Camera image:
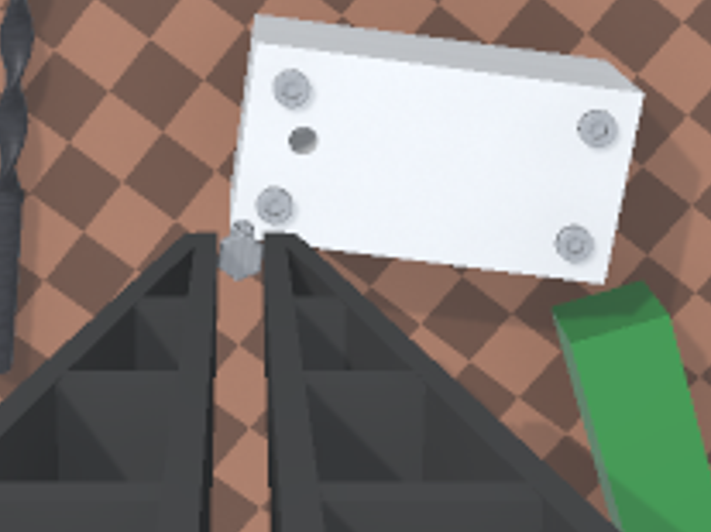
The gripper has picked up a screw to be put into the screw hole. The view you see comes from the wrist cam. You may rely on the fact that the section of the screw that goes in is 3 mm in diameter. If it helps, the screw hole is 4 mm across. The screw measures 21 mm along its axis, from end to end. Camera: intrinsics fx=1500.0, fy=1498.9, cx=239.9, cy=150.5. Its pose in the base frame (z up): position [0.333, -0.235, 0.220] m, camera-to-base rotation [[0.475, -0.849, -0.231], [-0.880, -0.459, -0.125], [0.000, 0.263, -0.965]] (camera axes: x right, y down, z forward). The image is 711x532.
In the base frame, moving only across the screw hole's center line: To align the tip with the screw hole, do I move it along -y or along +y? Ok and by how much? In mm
-y, 4.9 mm
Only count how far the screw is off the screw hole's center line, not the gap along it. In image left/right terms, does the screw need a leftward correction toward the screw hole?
No
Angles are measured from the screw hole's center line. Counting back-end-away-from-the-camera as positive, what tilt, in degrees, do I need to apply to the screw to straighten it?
10 degrees
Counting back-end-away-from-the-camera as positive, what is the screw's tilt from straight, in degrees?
-10 degrees
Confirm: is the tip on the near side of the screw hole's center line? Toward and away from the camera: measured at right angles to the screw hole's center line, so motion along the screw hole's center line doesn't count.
no
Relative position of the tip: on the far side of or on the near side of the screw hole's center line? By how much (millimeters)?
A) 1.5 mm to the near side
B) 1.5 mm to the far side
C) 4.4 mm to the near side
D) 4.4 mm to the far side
D
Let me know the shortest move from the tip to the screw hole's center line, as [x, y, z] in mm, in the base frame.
[8.5, -4.9, 0.0]
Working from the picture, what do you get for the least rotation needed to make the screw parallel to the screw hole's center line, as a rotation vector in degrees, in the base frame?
[5, -9, 0]
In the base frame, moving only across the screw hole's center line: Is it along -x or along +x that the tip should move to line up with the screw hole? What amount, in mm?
+x, 8.5 mm
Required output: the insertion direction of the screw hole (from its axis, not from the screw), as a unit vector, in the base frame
[0.00, 0.00, -1.00]
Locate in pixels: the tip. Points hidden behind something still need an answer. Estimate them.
(242, 230)
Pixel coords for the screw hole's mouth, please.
(303, 140)
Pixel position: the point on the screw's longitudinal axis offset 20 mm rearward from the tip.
(240, 256)
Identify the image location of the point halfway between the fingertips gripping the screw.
(240, 251)
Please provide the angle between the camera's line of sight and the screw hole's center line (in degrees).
15°
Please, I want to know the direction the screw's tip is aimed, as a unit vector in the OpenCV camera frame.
[0.01, -0.09, 1.00]
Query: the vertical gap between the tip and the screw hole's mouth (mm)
23.6 mm
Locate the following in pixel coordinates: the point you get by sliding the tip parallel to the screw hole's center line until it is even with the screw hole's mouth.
(242, 176)
